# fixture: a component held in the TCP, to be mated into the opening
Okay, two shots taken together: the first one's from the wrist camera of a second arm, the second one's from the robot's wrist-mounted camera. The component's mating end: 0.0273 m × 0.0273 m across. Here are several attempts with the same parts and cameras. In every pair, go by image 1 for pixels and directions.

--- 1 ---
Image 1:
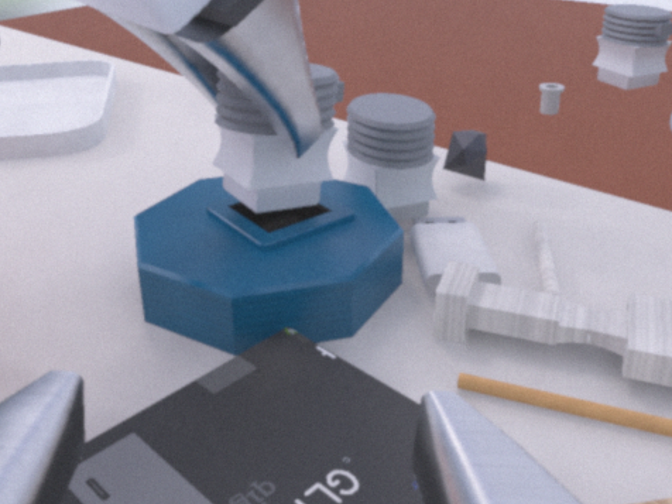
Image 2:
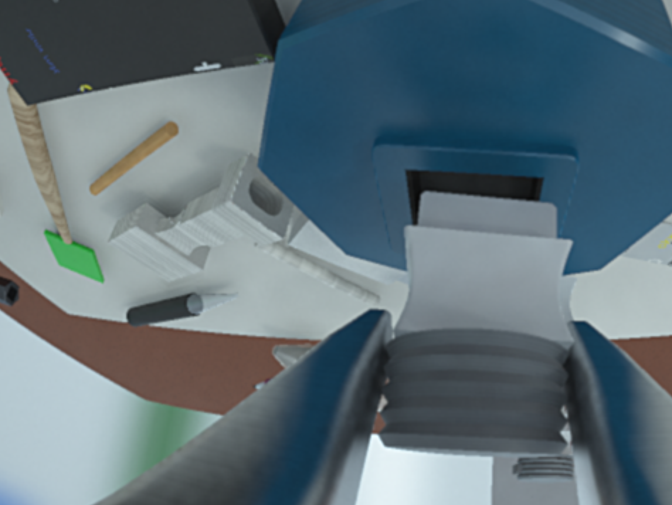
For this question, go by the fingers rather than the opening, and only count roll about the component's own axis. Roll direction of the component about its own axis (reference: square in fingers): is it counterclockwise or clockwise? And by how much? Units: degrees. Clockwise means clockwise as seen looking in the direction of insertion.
clockwise, 5 deg
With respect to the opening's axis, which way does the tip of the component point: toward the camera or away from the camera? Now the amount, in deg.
toward, 4 deg
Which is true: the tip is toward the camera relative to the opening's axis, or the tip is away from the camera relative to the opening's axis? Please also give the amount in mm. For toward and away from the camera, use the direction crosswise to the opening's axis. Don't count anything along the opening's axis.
away, 0.6 mm

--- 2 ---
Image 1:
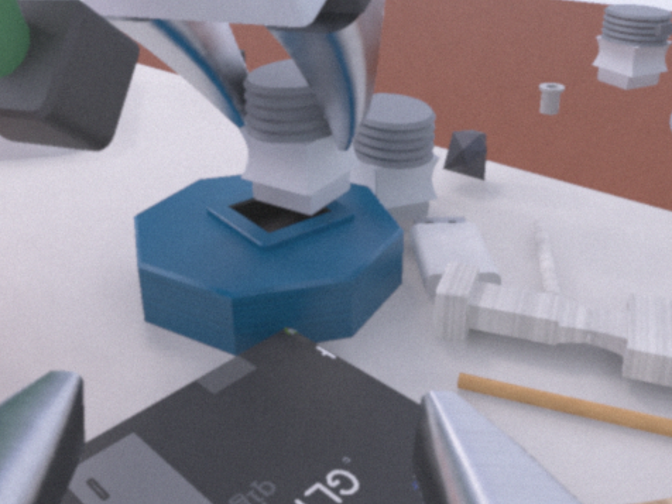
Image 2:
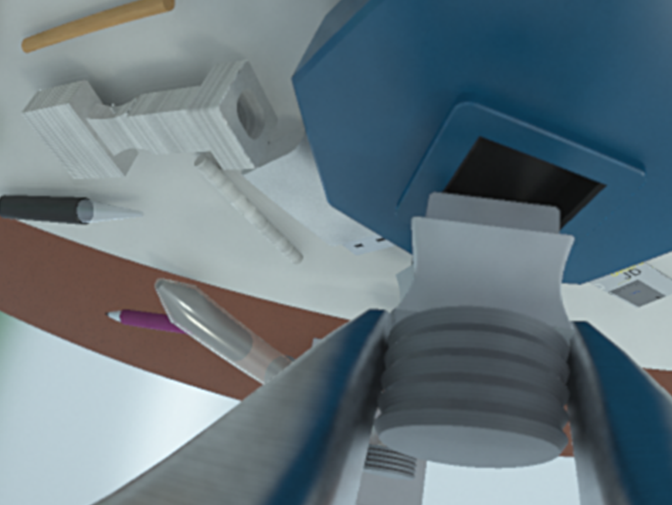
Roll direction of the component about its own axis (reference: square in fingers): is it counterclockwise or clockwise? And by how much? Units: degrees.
clockwise, 3 deg
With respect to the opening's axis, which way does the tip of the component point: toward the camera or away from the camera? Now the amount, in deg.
0 deg
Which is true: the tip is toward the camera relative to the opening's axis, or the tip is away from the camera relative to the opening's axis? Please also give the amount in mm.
away, 5.4 mm

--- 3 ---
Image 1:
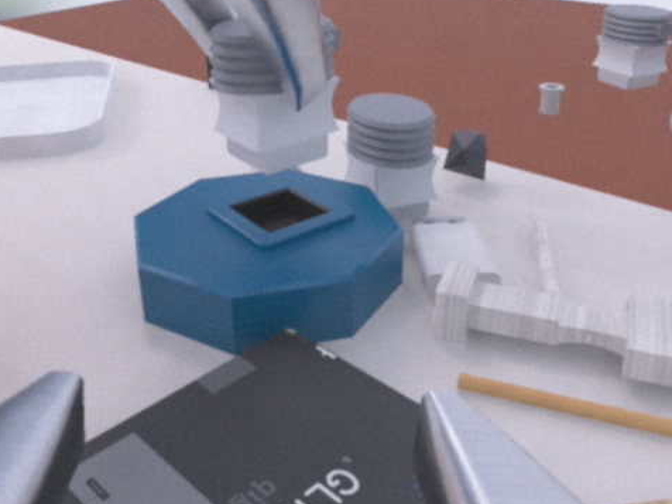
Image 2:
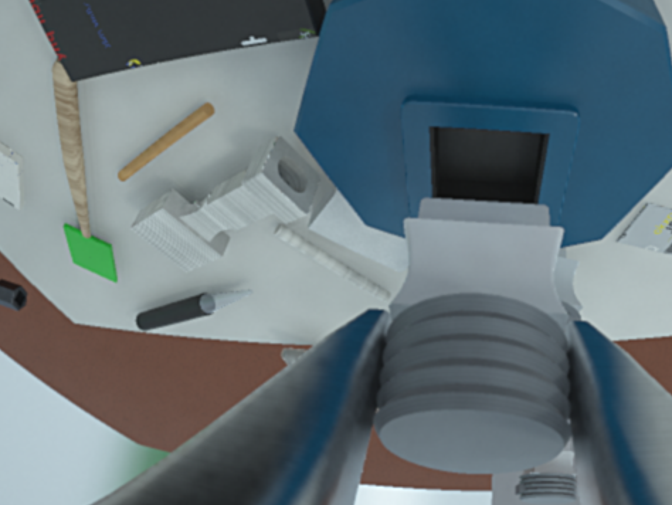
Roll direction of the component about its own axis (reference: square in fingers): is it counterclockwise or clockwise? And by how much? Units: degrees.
0 deg
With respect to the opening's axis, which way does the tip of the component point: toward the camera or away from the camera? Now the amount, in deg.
0 deg
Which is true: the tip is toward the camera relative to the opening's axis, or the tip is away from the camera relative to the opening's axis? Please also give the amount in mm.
0.0 mm

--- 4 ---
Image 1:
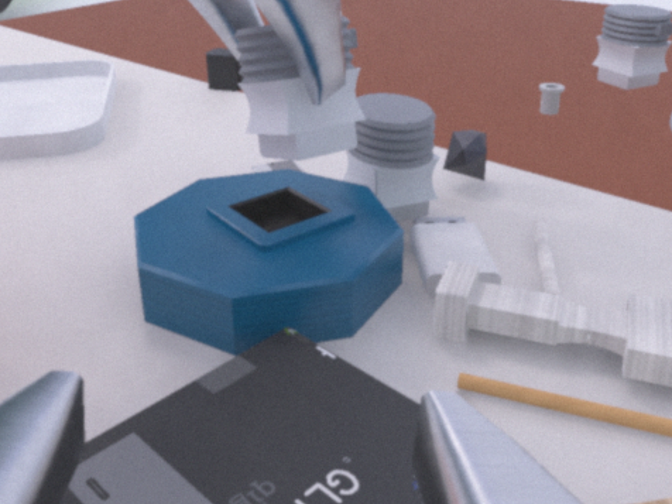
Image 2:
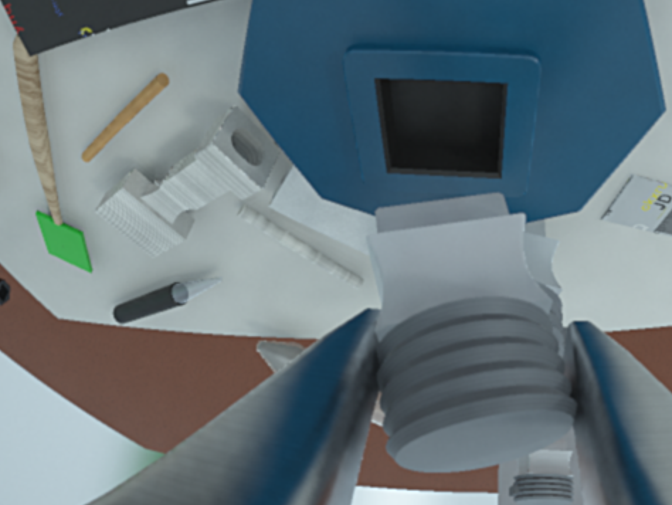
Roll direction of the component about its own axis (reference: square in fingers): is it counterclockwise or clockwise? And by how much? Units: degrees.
0 deg
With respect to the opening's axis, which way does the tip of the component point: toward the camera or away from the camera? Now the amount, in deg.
toward, 14 deg
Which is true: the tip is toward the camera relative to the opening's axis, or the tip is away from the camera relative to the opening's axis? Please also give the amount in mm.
away, 9.6 mm

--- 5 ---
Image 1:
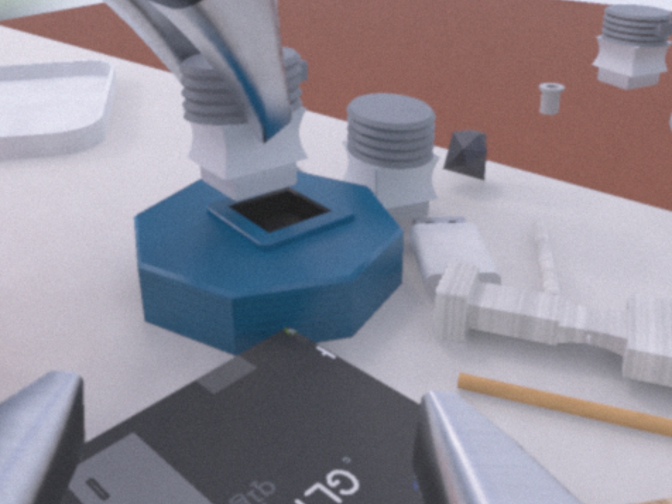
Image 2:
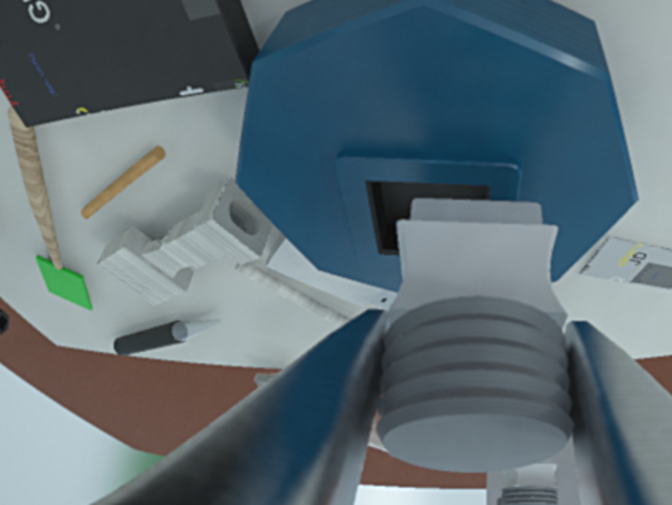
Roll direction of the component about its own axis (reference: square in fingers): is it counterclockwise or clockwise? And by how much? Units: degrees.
clockwise, 2 deg
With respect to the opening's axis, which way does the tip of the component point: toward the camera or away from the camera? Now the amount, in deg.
toward, 2 deg
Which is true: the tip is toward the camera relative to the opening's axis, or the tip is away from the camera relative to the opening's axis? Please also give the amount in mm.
away, 6.3 mm
